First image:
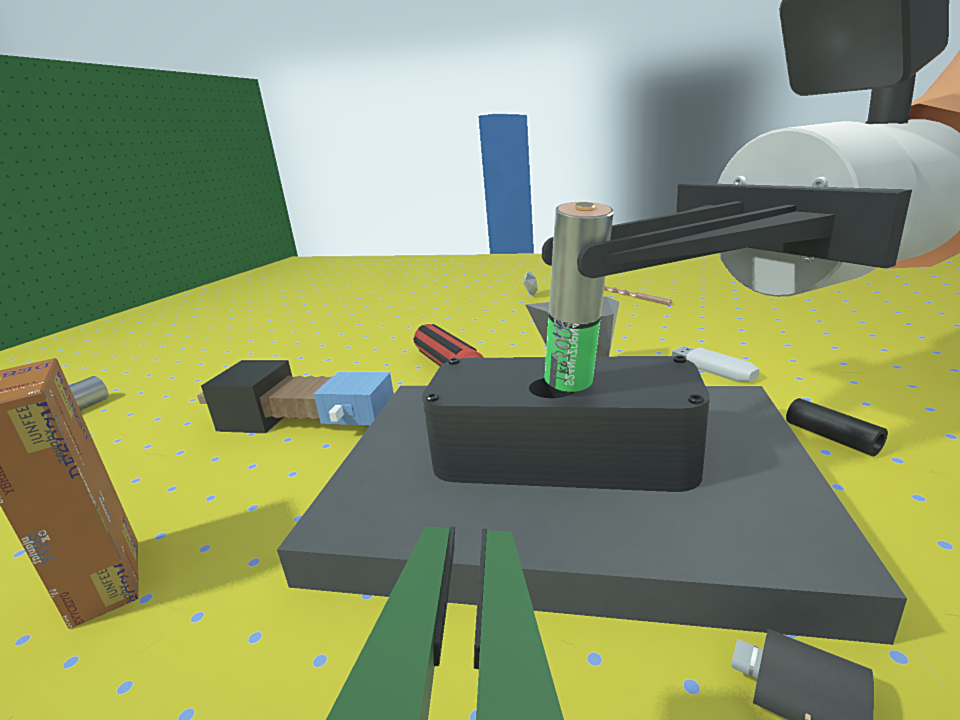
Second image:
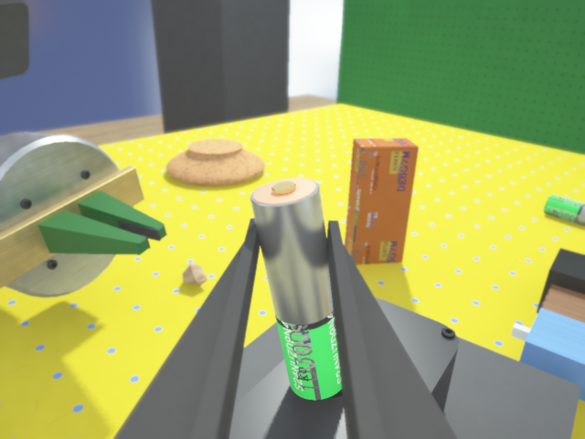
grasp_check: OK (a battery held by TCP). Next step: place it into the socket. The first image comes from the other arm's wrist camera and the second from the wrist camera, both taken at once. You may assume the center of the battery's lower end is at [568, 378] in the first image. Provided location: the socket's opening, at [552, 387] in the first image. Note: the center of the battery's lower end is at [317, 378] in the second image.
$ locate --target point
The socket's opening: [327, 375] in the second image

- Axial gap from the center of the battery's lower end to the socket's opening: 4 mm
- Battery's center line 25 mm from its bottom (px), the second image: [306, 314]
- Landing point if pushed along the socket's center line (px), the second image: [317, 387]
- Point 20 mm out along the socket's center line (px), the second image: [330, 327]
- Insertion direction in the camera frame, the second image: [-0.02, 0.91, 0.42]

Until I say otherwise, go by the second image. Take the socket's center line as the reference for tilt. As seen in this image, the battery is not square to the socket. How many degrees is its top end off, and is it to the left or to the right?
10 degrees, to the left
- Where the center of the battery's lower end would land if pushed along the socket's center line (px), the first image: [568, 387]

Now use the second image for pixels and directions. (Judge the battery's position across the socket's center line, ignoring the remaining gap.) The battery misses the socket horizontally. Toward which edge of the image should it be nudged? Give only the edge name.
right

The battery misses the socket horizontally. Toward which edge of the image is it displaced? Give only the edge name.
left

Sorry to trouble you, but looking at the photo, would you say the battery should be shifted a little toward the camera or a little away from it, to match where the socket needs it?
away

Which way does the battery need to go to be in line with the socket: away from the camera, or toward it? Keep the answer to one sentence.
It needs to go away from the camera.
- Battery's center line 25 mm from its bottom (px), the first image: [573, 320]
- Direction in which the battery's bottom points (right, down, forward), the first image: [0.01, 0.85, 0.53]

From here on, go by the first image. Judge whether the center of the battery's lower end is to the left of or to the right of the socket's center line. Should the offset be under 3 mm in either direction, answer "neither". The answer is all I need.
Right
